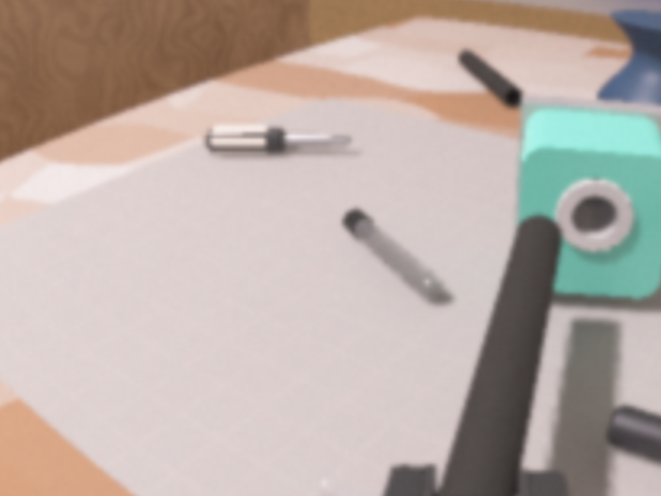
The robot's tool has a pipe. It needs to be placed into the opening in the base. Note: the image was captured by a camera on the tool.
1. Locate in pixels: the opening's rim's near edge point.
x=594, y=195
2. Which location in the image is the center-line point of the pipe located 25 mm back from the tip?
x=529, y=276
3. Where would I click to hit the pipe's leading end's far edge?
x=540, y=256
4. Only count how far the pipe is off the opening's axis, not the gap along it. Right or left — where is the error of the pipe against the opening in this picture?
Left
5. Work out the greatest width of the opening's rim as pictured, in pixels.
47
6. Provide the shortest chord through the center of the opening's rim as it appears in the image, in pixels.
43
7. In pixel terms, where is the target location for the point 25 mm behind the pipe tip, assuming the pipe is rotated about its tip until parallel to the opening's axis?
x=537, y=275
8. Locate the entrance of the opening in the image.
x=594, y=217
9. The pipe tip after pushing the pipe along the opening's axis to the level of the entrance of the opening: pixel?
x=540, y=216
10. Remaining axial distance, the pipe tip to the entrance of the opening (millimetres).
Hard to tell at this size: about 7 to 32 mm. A closer look would settle it.
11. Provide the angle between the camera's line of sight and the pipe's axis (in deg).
28
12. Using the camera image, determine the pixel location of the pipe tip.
x=539, y=236
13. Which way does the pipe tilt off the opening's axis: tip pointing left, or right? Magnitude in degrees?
5° right
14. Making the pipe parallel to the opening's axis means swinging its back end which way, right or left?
right
